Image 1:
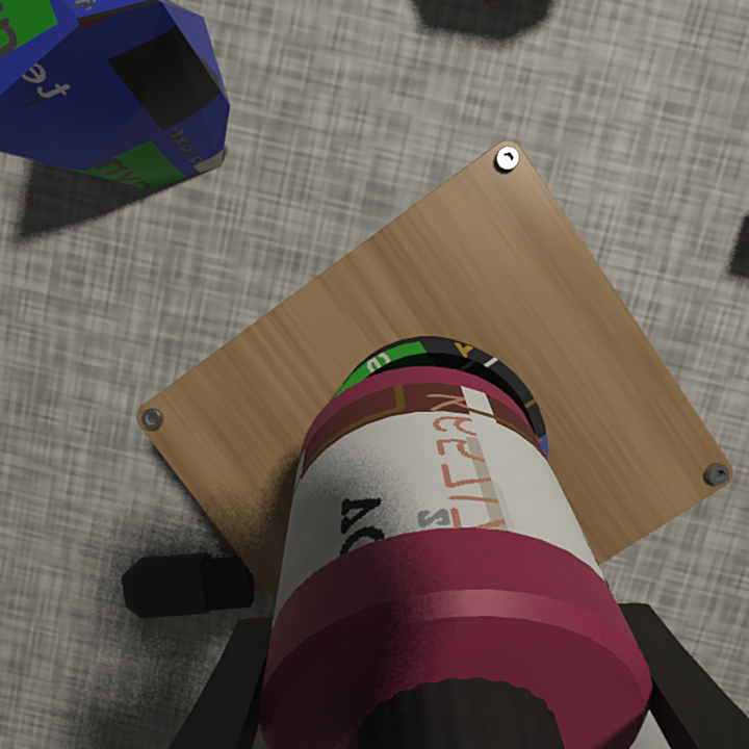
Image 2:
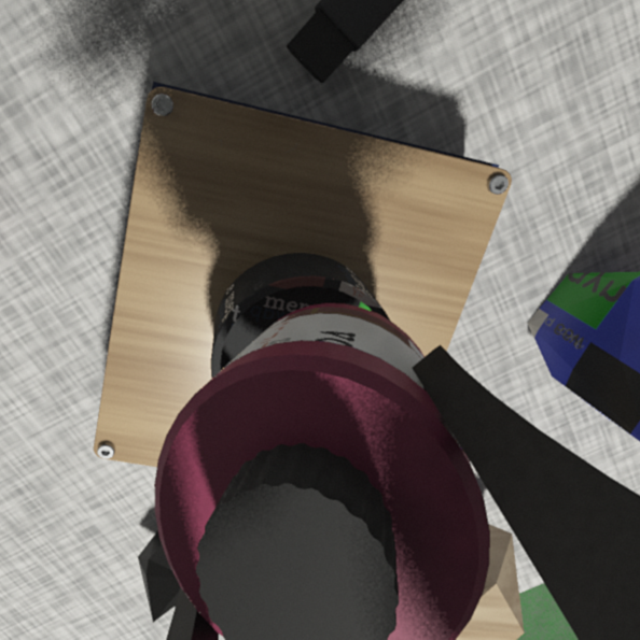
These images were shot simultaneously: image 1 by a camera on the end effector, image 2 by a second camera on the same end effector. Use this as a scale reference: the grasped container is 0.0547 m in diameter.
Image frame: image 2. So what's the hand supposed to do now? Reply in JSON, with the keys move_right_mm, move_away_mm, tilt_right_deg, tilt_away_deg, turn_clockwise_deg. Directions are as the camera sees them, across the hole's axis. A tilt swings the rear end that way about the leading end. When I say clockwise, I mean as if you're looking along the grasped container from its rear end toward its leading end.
{"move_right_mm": -5.9, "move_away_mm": -0.5, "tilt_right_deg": 12, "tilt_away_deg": 19, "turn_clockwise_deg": 0}
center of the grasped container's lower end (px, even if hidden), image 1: [417, 465]
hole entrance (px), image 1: [432, 454]
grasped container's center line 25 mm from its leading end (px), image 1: [428, 546]
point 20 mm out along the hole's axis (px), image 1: [439, 477]
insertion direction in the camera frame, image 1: [0.04, -0.12, 0.99]
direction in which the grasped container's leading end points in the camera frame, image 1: [-0.02, -0.48, 0.88]
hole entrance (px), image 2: [305, 365]
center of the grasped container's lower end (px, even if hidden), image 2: [336, 397]
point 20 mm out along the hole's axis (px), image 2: [316, 402]
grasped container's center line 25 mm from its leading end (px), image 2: [327, 435]
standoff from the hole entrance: 19 mm
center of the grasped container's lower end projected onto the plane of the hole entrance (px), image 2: [323, 362]
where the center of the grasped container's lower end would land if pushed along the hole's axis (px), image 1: [414, 444]

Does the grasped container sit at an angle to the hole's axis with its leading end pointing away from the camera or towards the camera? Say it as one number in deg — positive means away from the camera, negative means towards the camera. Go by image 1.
-22

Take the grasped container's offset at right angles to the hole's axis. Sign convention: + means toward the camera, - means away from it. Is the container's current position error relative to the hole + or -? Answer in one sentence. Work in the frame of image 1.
The error is +.

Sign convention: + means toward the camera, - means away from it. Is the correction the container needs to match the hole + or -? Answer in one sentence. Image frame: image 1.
The correction is -.
